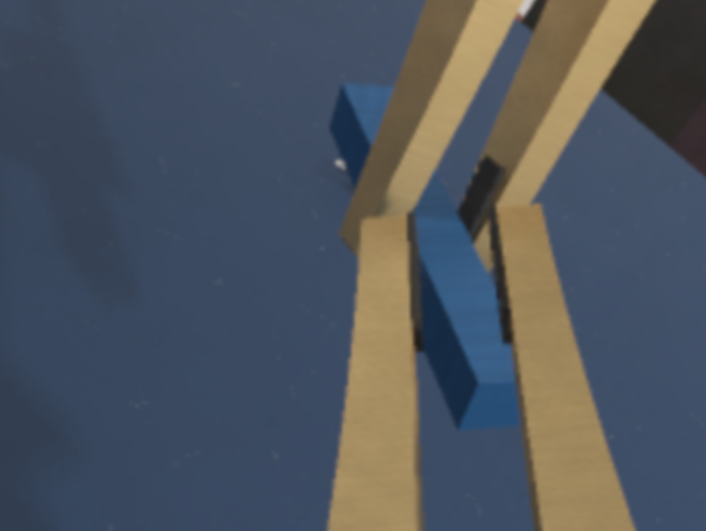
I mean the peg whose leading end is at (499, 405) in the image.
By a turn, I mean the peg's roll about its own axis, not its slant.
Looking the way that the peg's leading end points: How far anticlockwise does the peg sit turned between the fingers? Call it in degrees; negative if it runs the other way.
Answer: -17.1
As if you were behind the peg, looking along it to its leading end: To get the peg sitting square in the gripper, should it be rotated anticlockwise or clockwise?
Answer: Anticlockwise
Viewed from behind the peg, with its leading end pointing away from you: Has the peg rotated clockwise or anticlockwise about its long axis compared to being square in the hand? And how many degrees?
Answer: Clockwise, 17.1°
